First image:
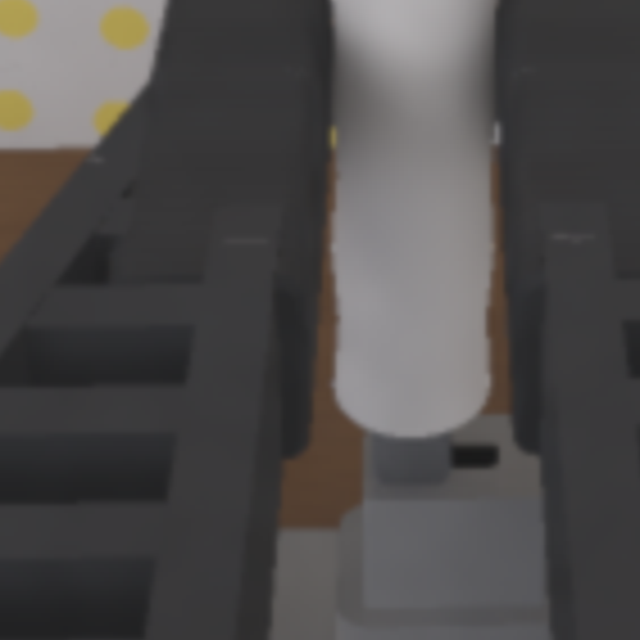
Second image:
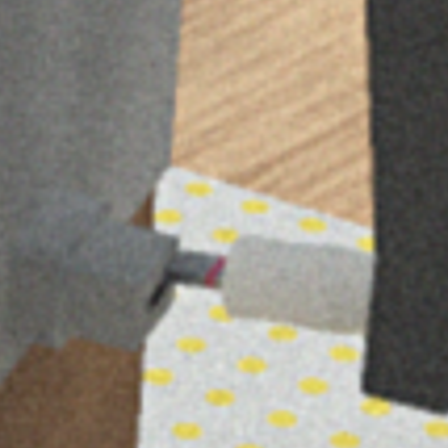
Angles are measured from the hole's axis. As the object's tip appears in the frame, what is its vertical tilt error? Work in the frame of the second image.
Tip tilted down
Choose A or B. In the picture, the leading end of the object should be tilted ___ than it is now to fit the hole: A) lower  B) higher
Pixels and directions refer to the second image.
B
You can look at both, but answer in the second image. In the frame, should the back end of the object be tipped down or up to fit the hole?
down
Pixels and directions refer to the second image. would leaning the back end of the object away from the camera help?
yes
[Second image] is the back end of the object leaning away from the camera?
no
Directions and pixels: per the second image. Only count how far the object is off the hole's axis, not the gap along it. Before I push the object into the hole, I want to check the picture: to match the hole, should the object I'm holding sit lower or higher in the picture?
lower
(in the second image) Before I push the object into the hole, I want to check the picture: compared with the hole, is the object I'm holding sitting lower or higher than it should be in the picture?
higher
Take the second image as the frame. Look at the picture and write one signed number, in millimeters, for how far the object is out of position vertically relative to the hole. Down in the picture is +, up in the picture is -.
-3.7 mm
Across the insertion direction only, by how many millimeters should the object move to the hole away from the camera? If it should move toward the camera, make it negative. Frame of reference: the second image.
-1.2 mm
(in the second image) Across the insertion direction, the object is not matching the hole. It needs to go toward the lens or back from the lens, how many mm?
Toward the lens, 1.2 mm.
